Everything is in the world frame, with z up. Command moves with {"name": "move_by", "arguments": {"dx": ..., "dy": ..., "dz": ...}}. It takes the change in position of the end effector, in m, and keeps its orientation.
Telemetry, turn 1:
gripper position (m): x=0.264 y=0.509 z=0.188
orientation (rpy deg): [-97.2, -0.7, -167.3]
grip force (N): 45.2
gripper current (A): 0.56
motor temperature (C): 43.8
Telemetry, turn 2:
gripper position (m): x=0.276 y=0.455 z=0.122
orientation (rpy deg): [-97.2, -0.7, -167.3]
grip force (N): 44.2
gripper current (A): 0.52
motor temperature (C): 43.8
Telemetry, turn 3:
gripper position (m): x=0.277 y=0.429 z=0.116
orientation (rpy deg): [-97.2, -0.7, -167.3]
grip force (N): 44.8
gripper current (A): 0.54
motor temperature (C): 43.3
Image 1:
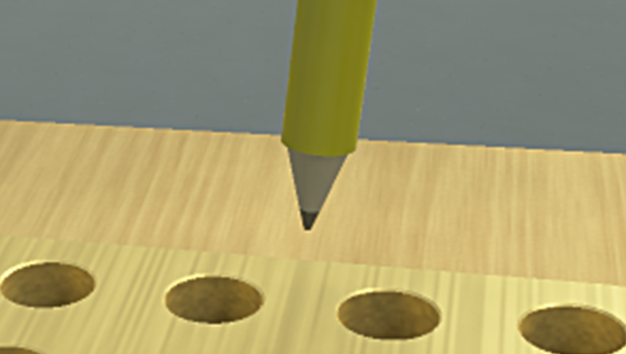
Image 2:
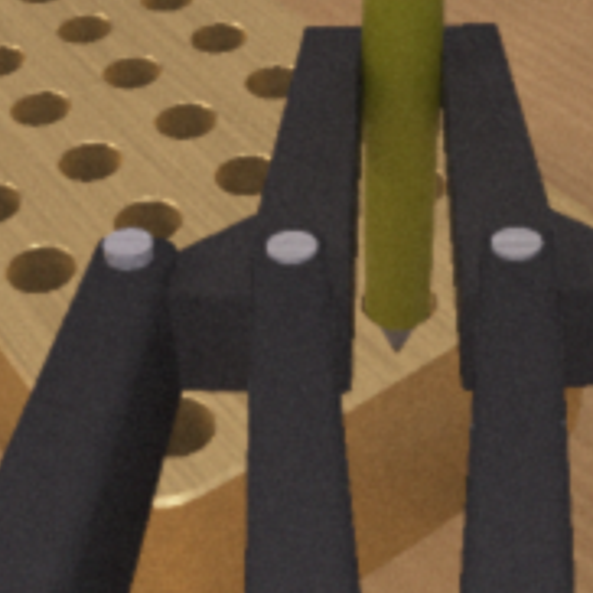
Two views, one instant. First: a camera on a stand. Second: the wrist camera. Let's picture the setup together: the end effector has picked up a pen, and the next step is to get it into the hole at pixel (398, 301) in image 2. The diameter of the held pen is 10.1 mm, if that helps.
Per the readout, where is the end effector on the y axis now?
0.429
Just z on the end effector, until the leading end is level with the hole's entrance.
{"name": "move_by", "arguments": {"dx": 0.000, "dy": 0.000, "dz": -0.005}}
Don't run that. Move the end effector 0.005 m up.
{"name": "move_by", "arguments": {"dx": 0.000, "dy": 0.000, "dz": 0.005}}
